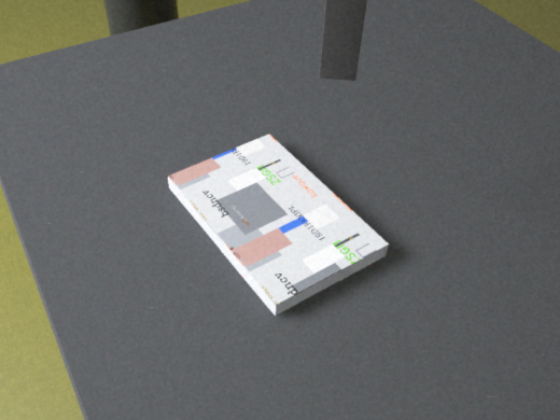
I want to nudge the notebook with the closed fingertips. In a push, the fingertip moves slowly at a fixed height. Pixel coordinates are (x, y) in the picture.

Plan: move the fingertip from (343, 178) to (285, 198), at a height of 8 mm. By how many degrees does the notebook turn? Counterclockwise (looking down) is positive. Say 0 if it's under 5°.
11

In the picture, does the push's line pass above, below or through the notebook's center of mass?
Above it

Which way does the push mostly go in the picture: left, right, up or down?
left
